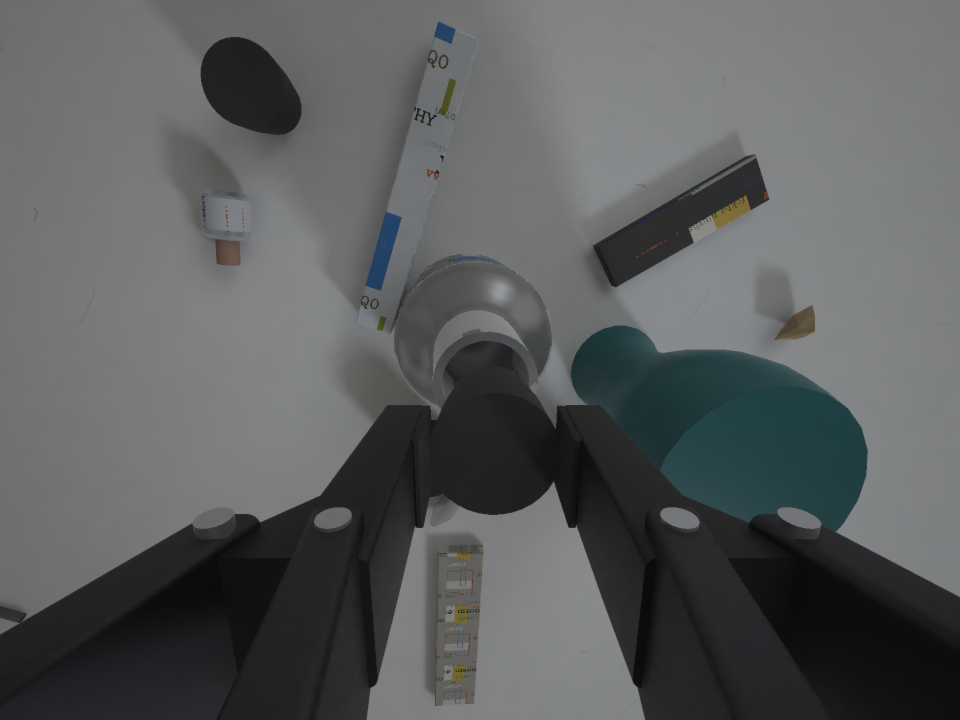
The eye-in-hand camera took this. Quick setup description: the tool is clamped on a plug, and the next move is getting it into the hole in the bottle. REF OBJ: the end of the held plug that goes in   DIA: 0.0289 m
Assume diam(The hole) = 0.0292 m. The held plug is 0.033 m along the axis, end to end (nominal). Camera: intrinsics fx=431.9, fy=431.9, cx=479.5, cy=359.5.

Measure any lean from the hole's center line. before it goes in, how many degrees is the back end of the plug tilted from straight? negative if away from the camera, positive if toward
+5°
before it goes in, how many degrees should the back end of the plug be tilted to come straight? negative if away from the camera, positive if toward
-5°
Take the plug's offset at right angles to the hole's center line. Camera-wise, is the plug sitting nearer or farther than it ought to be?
farther
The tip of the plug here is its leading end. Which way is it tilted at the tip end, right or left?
right
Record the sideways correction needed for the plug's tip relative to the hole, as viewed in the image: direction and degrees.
Left, 4°
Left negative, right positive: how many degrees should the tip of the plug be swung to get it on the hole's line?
-4°
